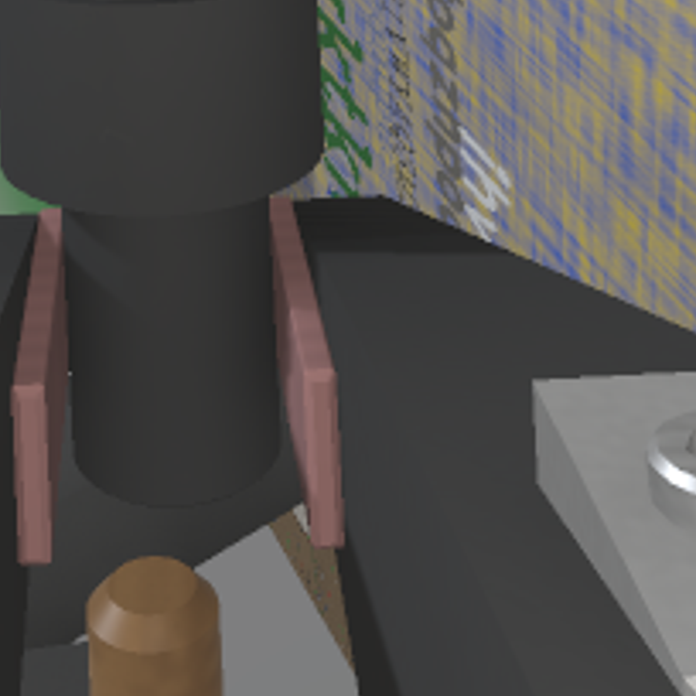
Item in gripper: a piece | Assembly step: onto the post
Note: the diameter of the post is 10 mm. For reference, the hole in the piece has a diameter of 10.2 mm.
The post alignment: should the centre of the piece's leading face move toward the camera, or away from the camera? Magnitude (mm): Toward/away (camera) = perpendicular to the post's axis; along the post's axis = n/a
away, 2.0 mm

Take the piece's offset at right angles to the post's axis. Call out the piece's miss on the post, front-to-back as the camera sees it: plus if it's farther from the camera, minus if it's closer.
-2.0 mm
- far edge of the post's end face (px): [151, 556]
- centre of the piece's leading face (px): [177, 445]
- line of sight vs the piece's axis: 60°
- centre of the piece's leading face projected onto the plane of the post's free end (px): [184, 600]
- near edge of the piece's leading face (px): [181, 509]
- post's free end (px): [151, 584]
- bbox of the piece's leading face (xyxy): [73, 388, 281, 510]
